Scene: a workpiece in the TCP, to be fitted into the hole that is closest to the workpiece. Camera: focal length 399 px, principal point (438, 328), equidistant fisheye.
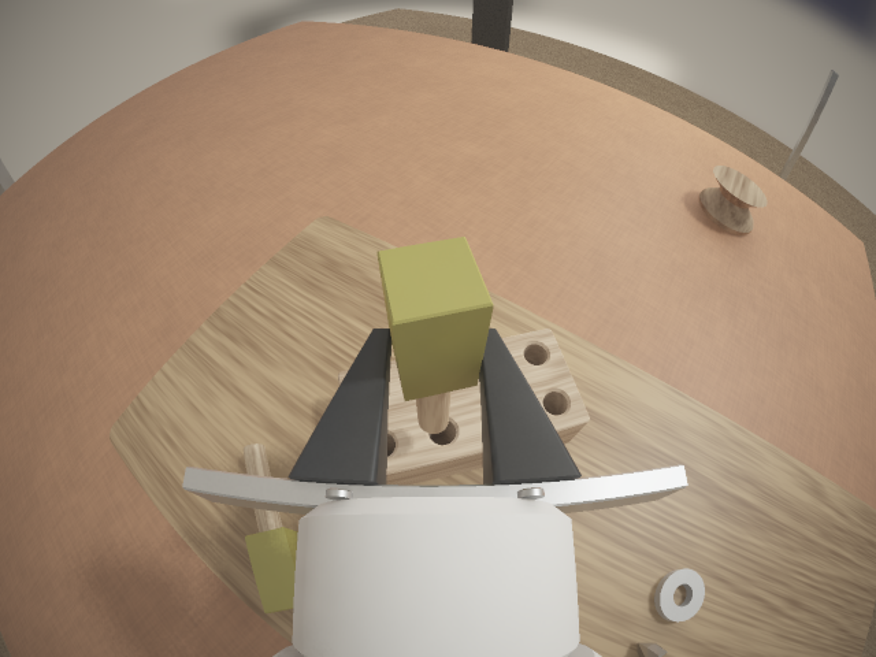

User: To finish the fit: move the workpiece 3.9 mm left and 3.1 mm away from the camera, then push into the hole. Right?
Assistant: No. That move goes the wrong way. Shift the workpiece 3.9 mm right and 3.1 mm away from the camera. Then push it straight in.
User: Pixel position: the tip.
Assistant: (433, 419)
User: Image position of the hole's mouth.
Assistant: (442, 431)
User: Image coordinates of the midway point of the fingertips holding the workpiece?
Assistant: (434, 334)
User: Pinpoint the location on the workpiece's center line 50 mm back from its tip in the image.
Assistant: (432, 358)
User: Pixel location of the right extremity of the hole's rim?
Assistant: (456, 431)
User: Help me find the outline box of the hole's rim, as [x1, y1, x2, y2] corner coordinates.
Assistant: [428, 418, 456, 444]
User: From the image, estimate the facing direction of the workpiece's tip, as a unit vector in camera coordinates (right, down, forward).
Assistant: [-0.01, 0.56, 0.83]
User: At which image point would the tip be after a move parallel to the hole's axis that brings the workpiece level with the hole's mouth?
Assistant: (433, 437)
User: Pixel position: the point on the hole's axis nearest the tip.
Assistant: (443, 412)
